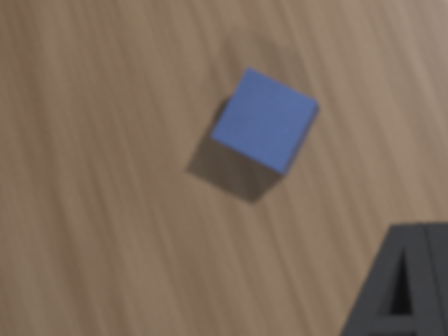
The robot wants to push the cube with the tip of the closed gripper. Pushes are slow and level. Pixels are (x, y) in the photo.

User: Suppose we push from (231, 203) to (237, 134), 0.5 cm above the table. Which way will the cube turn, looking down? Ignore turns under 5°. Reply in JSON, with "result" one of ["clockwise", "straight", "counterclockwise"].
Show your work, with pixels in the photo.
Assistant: In the photo, it goes mostly up.
The center of mass is at (267, 122). Projected to the push's height, it's at (270, 125).
The push's line passes left of the center of mass.
Pushing up, left of the center of mass, turns it clockwise.
Answer: {"result": "clockwise"}
